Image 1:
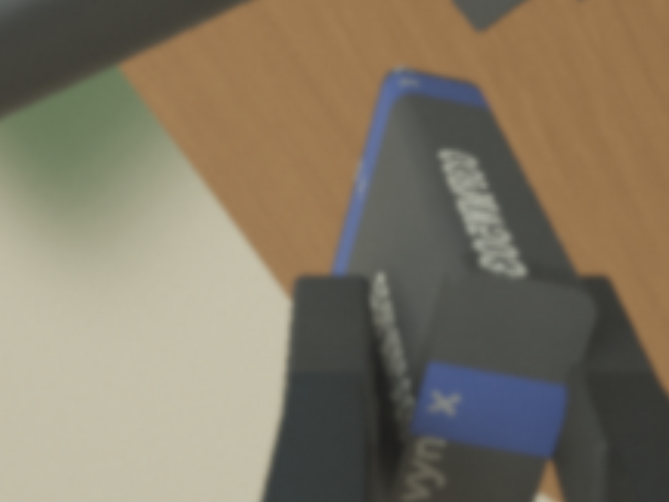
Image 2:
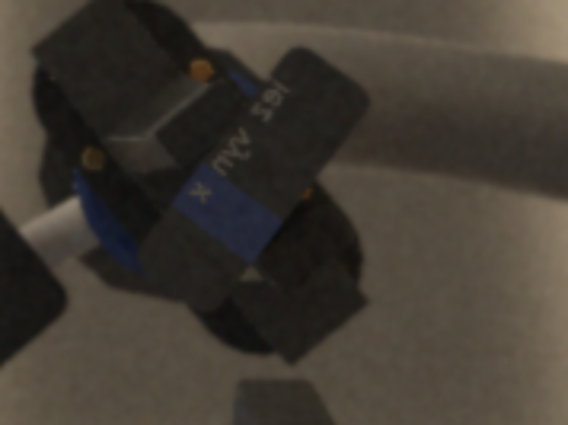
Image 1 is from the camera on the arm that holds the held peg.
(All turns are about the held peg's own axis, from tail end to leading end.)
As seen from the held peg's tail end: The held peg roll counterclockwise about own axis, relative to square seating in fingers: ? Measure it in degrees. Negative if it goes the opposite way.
-14
